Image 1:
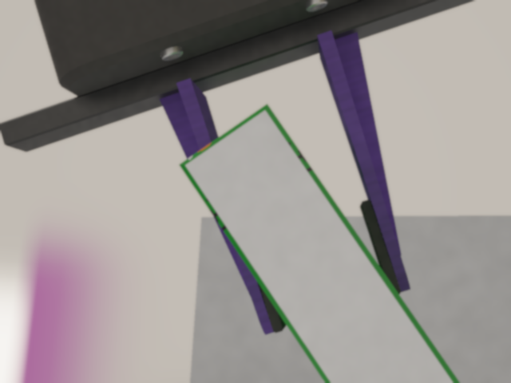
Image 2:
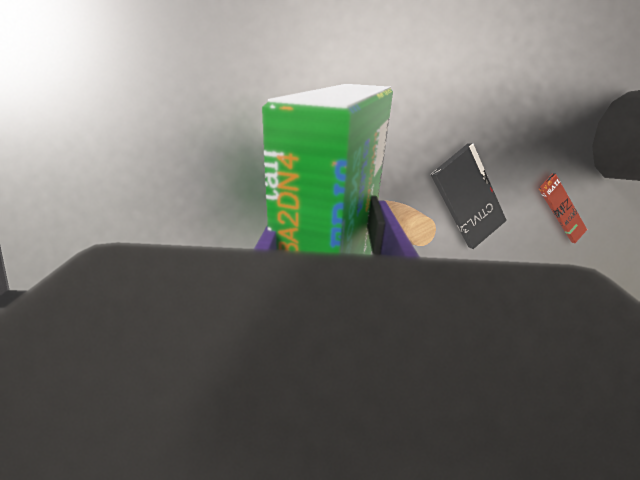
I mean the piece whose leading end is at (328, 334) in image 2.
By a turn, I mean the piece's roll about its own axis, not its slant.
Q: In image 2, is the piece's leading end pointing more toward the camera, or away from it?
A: Away
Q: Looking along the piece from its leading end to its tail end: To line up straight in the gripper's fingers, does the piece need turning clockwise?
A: Yes
